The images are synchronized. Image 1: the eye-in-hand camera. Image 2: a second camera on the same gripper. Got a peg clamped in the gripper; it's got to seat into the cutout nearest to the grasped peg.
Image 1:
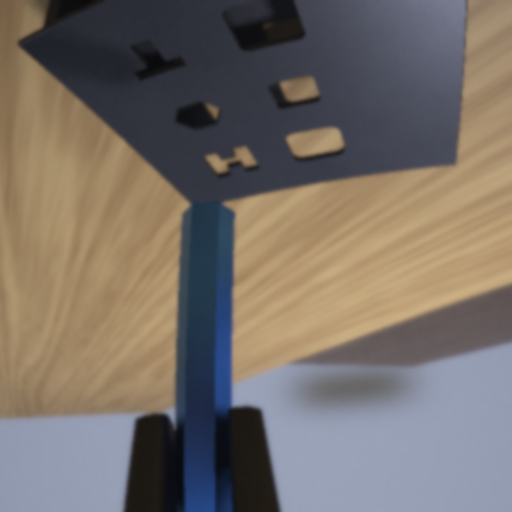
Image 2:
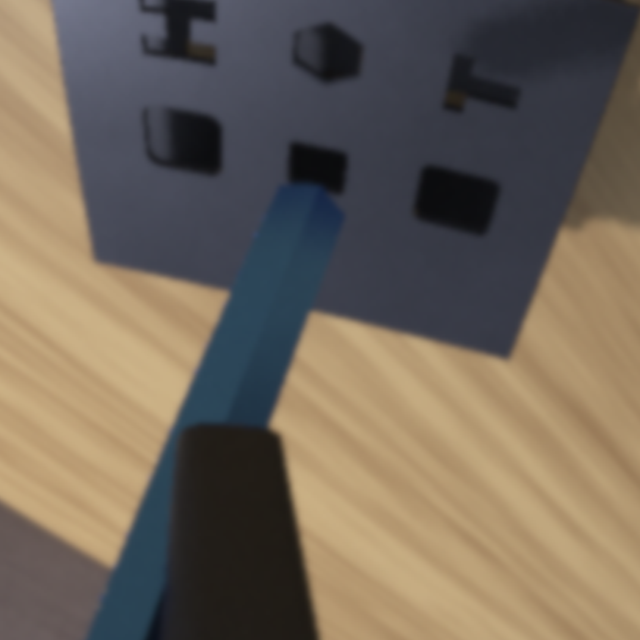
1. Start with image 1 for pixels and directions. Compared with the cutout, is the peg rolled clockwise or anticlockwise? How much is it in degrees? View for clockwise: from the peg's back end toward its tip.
clockwise, 16.3°
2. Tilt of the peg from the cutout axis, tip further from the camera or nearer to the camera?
nearer
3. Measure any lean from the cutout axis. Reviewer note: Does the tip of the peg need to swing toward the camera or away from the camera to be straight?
The tip needs to swing 2.1° away from the camera.
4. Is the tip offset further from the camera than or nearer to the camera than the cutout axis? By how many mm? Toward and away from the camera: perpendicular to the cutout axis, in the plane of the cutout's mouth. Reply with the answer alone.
nearer, 5.5 mm
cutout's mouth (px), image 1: (197, 117)
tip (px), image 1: (208, 211)
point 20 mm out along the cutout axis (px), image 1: (199, 193)
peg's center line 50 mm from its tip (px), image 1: (202, 484)
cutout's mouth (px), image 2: (327, 55)
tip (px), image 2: (306, 212)
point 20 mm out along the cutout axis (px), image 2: (287, 145)
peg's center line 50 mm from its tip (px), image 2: (163, 575)
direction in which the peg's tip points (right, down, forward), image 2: [0.22, -0.80, 0.56]
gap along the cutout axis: 27.0 mm
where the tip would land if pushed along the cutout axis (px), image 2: (357, 82)
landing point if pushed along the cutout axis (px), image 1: (204, 101)
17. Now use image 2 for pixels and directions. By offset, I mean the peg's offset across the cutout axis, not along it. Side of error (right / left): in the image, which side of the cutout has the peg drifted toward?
Right
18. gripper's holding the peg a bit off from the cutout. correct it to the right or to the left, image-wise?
to the left
